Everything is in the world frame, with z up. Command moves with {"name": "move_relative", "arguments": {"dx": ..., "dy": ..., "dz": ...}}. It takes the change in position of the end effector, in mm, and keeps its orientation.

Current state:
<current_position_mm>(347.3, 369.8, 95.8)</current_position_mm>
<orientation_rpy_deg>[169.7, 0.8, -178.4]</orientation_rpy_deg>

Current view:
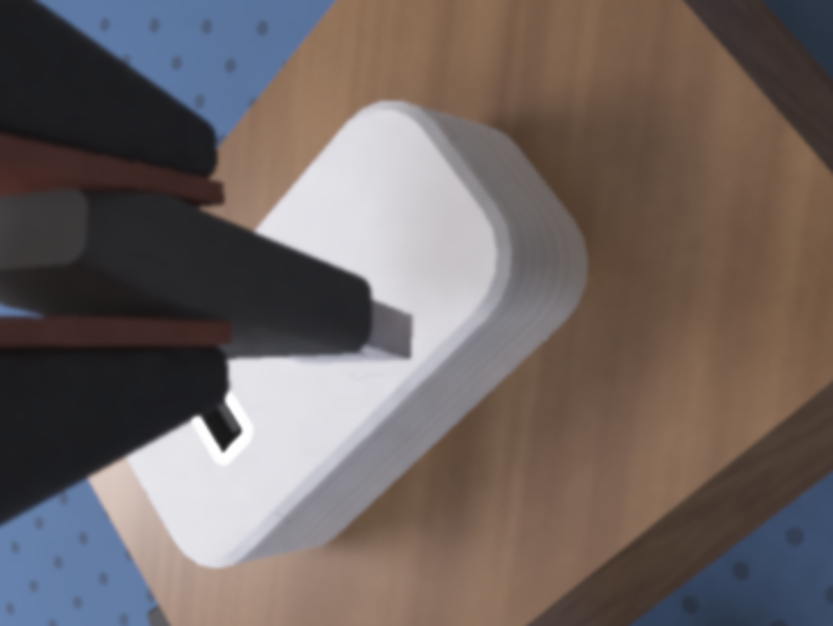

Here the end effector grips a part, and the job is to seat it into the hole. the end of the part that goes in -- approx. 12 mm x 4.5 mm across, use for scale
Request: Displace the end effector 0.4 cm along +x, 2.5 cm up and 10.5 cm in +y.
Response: {"name": "move_relative", "arguments": {"dx": 4.0, "dy": 105.0, "dz": 25.0}}
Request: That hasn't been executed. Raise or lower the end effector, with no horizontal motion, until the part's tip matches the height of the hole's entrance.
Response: {"name": "move_relative", "arguments": {"dx": 0.0, "dy": 0.0, "dz": -13.9}}
